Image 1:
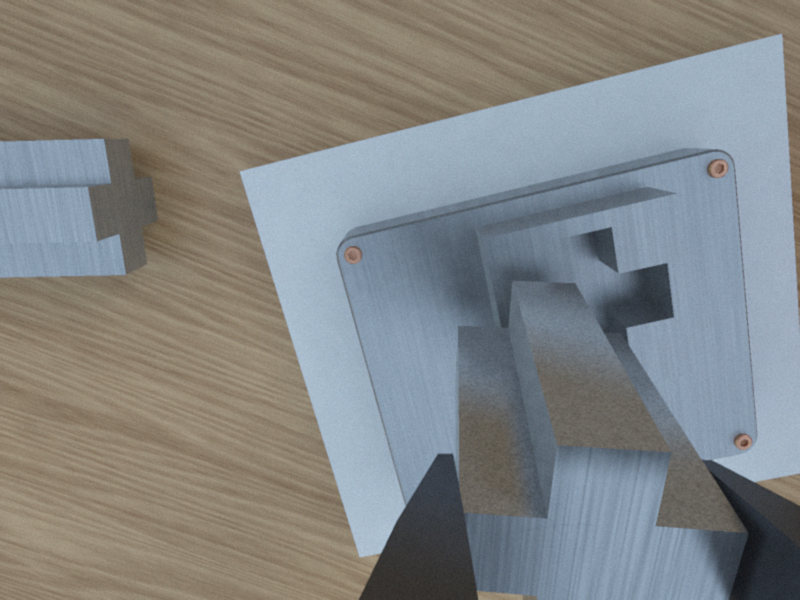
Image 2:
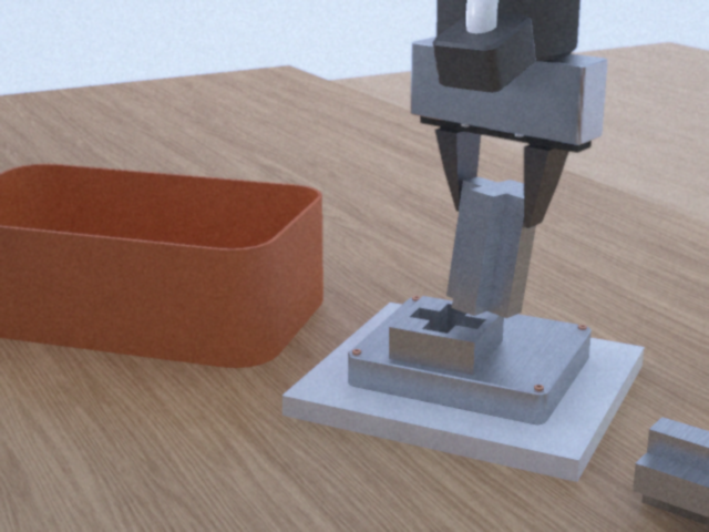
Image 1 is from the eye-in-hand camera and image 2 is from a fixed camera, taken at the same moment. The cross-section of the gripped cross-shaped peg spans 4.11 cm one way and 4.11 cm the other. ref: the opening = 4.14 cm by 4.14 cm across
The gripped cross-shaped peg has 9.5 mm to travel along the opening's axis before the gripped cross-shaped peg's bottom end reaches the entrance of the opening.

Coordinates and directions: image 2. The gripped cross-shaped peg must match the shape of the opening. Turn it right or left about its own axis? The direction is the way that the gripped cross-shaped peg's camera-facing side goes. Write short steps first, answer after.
Across its tip, its midline runs from (453, 293) to (514, 315)
Matched to the opening, that would run from (449, 295) to (517, 313)
So it's rolled about 15° left
Answer: Right
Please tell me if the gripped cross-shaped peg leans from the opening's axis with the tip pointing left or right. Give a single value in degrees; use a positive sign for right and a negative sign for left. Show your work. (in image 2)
Tip at (483, 304)
50 mm back along its center line: (496, 219)
If it were straight, that would be at (486, 220)
The difference has a component of 10.2 px right
At about 1.83 px/mm, that's 10.2 / 1.83 = 5.6 mm
Its back end leans asin(5.6 / 50) = 6° that way, so its tip points left
Answer: -6
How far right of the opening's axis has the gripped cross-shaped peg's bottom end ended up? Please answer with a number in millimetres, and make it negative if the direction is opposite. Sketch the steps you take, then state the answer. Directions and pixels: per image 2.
Tip at (483, 304), opening at (447, 318)
Gap along the axis ≈ 9.5 mm
Pushed straight in, it lands at (482, 319)
Its miss has a component of 35.1 px right
Scale that way ≈ 1.77 px/mm
Offset = 35.1 / 1.77 = 19.8 mm
Answer: 19.8
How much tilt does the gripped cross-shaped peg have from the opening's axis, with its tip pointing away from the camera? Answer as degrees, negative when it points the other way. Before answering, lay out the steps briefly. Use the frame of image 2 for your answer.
Tip at (483, 304)
50 mm back along its center line: (496, 219)
If it were straight, that would be at (486, 220)
The difference has a component of 1.2 px away from the camera
At about 0.57 px/mm, that's 1.2 / 0.57 = 2.1 mm
Its back end leans asin(2.1 / 50) = 2° that way, so its tip points toward the camera
Answer: -2
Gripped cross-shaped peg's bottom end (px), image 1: (535, 356)
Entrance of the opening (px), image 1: (593, 307)
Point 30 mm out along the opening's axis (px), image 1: (634, 346)
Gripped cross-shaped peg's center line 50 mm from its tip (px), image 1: (571, 482)
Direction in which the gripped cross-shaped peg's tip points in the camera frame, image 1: [0.09, -0.36, 0.93]
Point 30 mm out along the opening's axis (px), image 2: (449, 268)
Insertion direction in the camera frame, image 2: [0.00, 0.94, 0.35]
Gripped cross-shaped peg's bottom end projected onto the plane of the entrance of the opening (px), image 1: (528, 343)
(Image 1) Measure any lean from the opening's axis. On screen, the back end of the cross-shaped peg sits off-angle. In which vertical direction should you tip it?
Up
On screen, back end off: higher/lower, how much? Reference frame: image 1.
Lower, 6°
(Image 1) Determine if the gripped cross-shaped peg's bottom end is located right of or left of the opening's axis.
Left
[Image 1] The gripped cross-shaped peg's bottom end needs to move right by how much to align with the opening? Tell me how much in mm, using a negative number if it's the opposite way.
16.9
